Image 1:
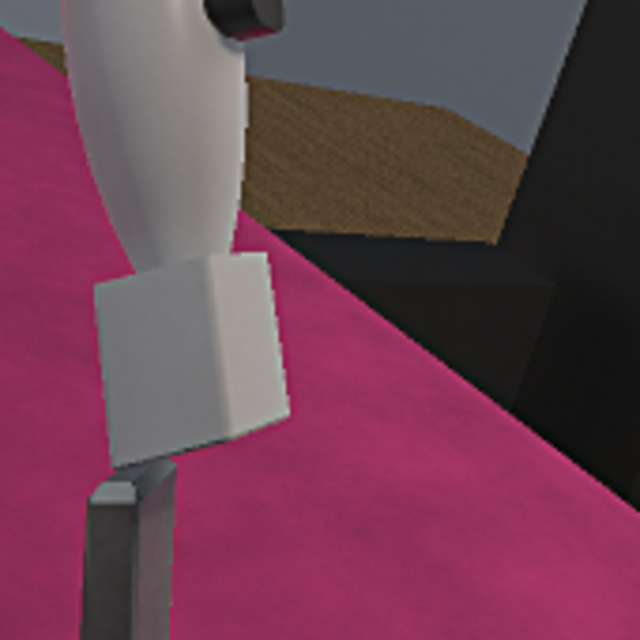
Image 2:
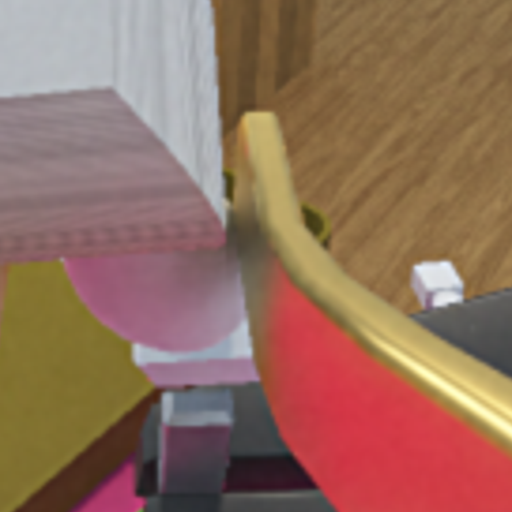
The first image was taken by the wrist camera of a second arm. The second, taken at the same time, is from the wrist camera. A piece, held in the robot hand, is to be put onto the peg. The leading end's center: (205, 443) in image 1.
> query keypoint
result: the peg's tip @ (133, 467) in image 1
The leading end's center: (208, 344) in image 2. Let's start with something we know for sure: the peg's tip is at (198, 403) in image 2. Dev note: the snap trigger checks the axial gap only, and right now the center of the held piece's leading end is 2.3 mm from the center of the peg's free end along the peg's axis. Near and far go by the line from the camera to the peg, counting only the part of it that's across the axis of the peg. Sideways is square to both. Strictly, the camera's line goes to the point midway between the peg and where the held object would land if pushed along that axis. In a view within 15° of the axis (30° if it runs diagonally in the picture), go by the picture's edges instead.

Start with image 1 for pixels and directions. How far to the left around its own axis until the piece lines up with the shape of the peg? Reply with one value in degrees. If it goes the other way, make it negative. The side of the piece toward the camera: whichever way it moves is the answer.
-3

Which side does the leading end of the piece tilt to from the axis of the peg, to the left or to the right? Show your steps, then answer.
Leading end at (205, 443)
30 mm back along its center line: (157, 53)
If it were straight, that would be at (223, 39)
The difference has a component of 65.1 px to the left
At about 13.32 px/mm, that's 65.1 / 13.32 = 4.9 mm
Its back end leans asin(4.9 / 30) = 9° that way, so its leading end points to the right
Answer: right

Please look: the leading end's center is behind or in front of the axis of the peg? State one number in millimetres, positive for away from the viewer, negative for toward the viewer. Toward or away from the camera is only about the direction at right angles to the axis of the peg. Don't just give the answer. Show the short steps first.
Image 1: leading end at (205, 443), peg at (133, 467)
Image 2: leading end at (208, 344), peg at (198, 403)
Let g be the gap along the axis, d the offset away from image 1's camera, and s the offset to the right in image 1
s ≈ 5.0 mm
In image 1 it looks 1.0 mm out along the axis: 0.95 g + 0.31 d - 0.01 s = 1.0
In image 2 it looks 0.4 mm across the axis (right is positive): -0.86 d - 0.5 s = 0.4
Solving: g = 2.2 mm, d = -3.4 mm
Answer: -3.4

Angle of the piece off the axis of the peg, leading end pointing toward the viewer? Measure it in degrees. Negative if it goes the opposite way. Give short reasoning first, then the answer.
If it were straight, the piece would be seen about 72° from end-on
It's seen about 88° from end-on
Its back end leans 88 - 72 = 16° away from the viewer, so its leading end points toward the viewer
Answer: 16
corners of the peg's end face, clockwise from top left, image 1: (98, 483), (131, 453), (167, 453), (135, 483)
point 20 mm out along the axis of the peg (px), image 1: (147, 197)
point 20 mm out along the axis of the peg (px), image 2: (208, 313)
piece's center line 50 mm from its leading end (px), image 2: (126, 197)
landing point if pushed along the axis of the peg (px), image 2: (207, 353)
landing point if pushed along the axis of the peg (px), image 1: (204, 475)
